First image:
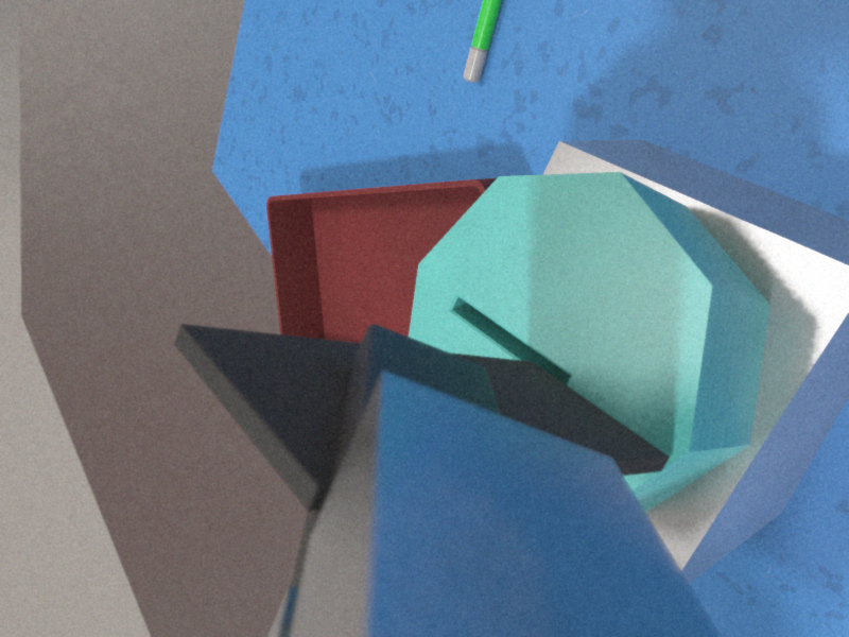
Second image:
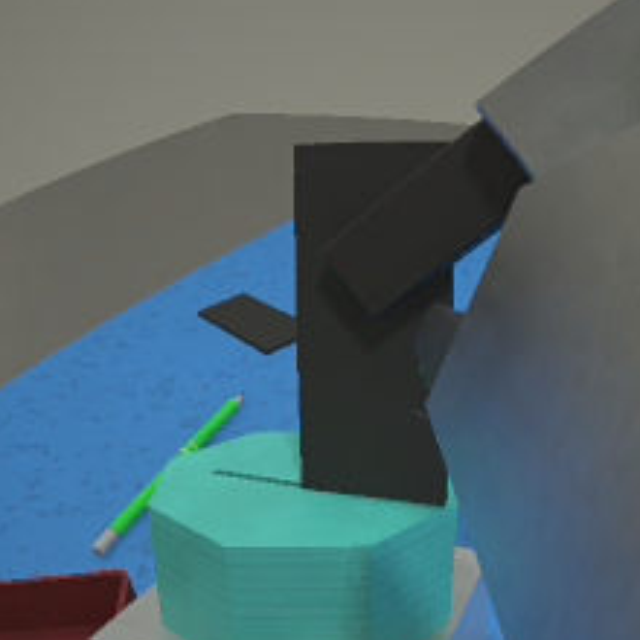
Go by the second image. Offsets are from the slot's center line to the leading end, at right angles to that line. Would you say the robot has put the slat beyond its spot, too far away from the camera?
No
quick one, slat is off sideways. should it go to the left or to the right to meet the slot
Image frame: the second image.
to the left
